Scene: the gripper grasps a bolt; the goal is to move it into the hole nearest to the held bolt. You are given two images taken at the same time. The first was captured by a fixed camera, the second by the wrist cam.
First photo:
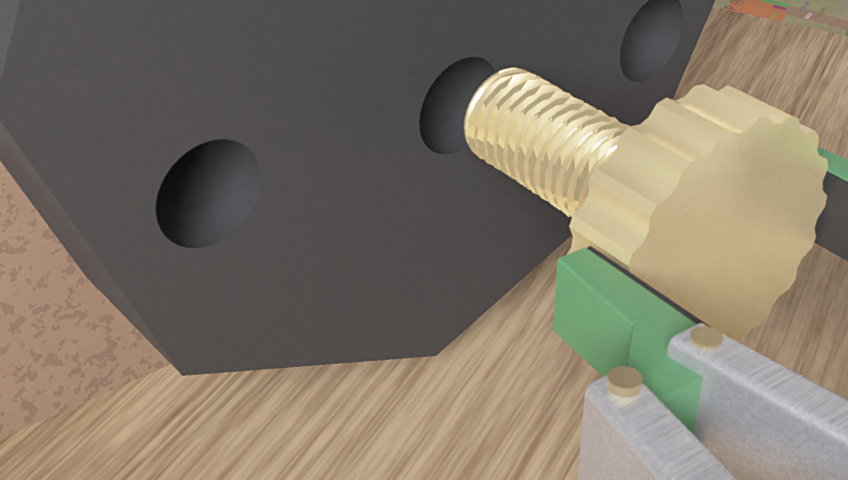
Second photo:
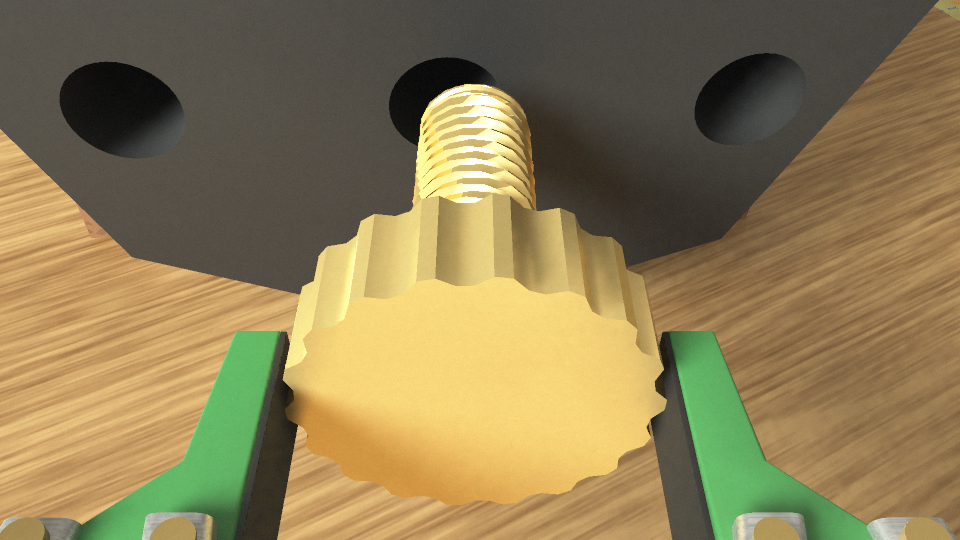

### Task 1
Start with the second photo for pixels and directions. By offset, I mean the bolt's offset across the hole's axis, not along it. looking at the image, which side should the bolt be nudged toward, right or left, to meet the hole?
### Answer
left

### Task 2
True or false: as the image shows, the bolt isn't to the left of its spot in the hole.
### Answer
True

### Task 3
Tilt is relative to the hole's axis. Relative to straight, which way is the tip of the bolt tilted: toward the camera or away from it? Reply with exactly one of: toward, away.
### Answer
away

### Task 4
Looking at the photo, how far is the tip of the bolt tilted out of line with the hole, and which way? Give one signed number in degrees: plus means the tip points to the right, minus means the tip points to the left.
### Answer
4.3°

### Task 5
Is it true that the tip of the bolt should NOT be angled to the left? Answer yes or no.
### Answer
no

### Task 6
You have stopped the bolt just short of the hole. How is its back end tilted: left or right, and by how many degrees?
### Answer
Left, 4.3°
